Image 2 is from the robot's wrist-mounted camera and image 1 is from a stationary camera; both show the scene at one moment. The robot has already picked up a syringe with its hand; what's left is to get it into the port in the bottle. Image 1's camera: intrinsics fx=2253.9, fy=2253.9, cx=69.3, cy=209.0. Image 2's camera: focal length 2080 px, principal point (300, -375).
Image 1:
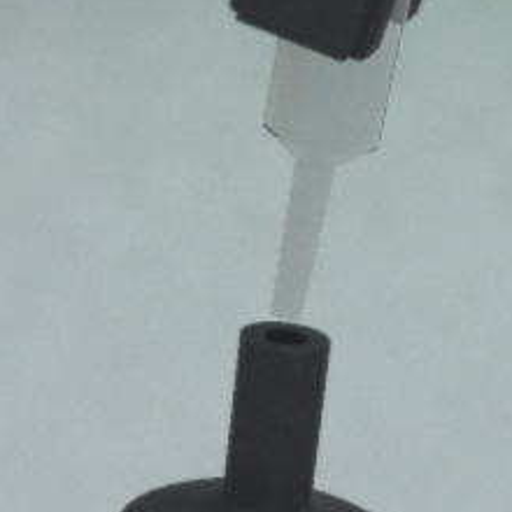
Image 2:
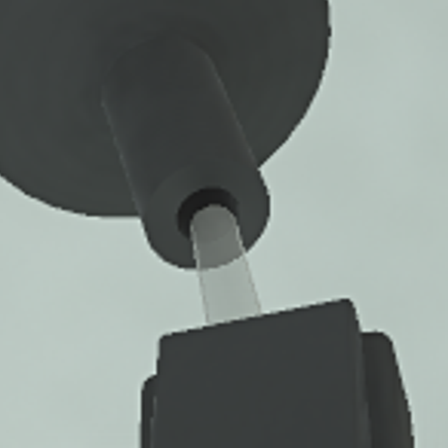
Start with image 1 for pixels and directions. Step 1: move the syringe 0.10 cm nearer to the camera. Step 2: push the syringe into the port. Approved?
Not yet. That move goes the wrong way. Swing the syringe's rear end 4 degrees to the left and 4 degrees further from the camera, pivoting on its tip. Move the syringe 0.10 cm further from the camera. Then push it straight in.
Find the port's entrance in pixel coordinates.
(285, 336)
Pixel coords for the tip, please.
(285, 313)
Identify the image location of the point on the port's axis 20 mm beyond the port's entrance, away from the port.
(308, 143)
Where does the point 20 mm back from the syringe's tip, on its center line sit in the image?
(323, 123)
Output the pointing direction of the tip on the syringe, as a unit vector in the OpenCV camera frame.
[-0.14, 0.92, 0.35]
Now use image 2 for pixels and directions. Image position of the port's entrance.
(207, 214)
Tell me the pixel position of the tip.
(213, 225)
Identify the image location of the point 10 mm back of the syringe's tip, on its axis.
(233, 313)
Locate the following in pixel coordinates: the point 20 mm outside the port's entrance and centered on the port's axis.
(278, 401)
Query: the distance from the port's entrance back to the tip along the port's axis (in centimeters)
0.27 cm
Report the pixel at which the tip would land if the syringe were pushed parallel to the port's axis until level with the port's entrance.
(204, 203)
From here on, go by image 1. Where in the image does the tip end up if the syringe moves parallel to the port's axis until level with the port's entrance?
(282, 340)
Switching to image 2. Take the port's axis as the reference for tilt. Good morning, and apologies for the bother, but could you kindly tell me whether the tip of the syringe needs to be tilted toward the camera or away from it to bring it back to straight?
Toward
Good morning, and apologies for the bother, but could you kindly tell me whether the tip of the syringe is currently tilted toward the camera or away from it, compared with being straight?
Away
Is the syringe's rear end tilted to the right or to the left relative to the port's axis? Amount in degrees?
Left, 5 degrees
